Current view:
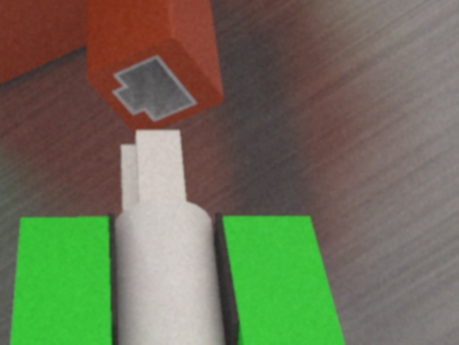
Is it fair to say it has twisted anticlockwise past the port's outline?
No
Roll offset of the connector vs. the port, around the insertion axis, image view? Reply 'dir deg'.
cw 32.1
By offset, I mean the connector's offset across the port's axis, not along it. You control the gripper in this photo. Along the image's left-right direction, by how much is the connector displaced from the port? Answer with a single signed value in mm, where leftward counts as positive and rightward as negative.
+0.6 mm
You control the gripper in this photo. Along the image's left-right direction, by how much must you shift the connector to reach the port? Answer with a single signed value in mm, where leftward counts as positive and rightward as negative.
-0.6 mm
